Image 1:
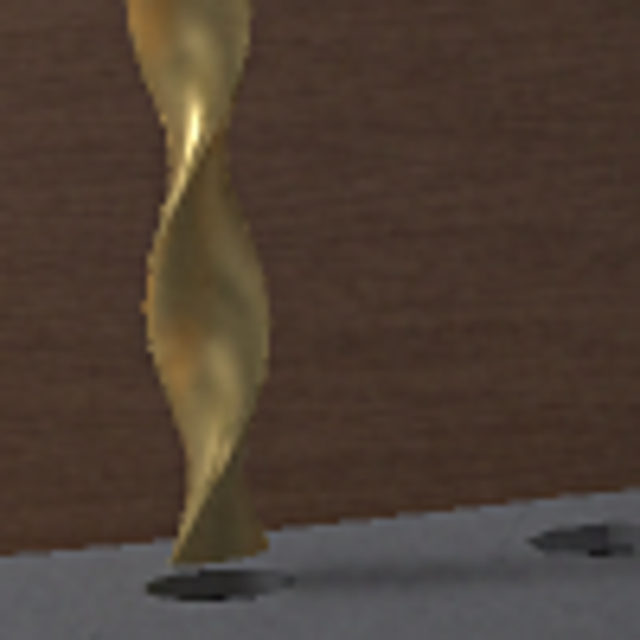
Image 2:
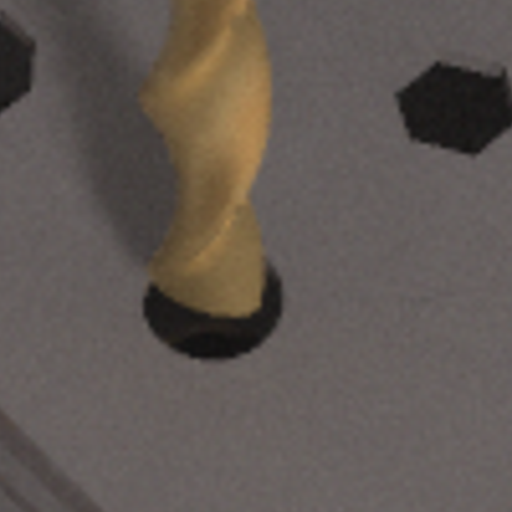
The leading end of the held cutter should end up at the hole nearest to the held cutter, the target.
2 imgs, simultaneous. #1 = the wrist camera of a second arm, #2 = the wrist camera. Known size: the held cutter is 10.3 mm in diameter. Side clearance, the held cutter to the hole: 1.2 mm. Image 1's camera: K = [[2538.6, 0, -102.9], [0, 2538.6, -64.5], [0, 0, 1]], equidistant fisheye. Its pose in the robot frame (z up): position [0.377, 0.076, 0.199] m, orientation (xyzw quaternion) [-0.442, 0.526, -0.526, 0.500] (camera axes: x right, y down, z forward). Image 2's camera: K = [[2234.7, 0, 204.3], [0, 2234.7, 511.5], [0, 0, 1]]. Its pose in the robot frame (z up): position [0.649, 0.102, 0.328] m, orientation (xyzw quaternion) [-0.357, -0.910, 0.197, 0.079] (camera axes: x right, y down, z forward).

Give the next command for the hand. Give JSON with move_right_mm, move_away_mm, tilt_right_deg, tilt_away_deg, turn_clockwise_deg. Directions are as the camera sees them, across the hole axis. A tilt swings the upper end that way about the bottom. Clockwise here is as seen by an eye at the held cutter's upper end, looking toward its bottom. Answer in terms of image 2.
{"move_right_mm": 0.7, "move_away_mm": 0.3, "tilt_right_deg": 0, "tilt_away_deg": 0, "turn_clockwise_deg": 0}
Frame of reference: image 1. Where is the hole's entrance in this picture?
(220, 584)
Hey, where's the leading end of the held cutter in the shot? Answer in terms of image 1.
(220, 556)
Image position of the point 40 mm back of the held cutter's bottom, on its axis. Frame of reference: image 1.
(193, 76)
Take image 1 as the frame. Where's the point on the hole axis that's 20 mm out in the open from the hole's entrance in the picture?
(208, 347)
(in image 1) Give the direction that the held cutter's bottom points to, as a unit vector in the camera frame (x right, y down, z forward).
[0.06, 1.00, -0.06]
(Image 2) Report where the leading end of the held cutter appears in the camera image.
(204, 288)
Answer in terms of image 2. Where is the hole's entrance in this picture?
(212, 298)
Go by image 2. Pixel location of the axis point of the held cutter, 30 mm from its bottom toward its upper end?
(204, 88)
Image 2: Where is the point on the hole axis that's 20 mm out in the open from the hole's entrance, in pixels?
(214, 174)
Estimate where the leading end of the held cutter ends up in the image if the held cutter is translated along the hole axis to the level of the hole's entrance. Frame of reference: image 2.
(204, 300)
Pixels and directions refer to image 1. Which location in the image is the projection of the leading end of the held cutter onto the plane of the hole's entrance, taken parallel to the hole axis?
(221, 582)
